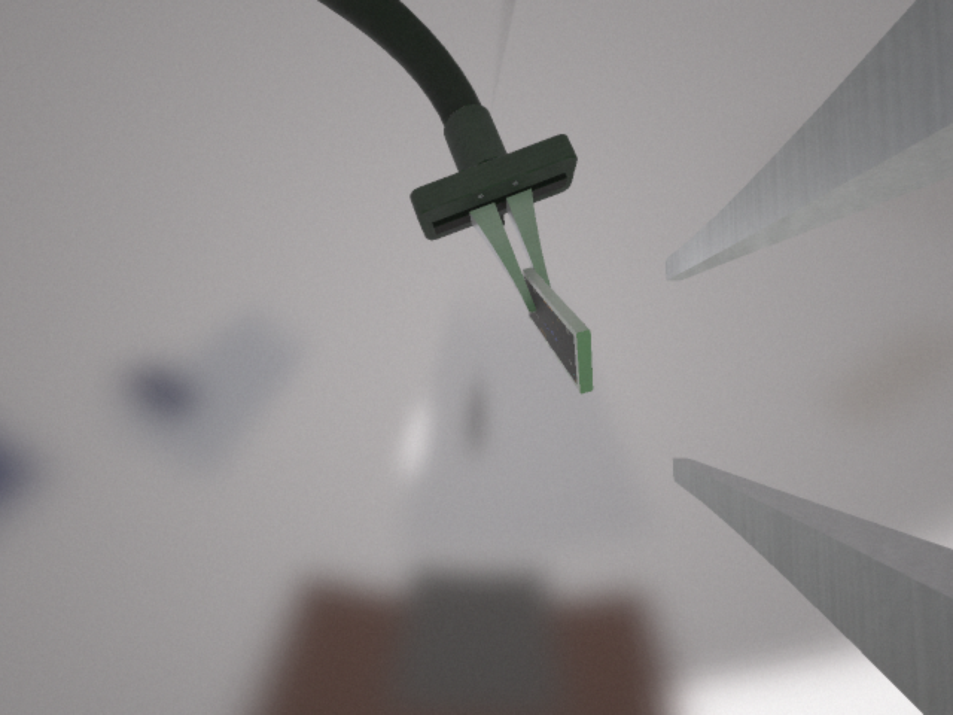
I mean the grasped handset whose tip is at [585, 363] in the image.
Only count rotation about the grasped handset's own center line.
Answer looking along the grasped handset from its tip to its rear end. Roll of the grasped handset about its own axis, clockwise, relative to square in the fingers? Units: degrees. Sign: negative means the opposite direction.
7
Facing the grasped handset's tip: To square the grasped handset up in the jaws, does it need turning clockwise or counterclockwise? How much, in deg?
counterclockwise, 7°
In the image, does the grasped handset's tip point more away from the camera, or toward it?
toward
